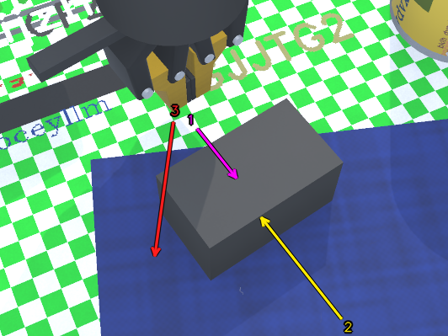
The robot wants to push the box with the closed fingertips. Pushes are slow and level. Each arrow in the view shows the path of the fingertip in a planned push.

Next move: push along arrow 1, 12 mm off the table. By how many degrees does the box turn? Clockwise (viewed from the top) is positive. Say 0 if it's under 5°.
0
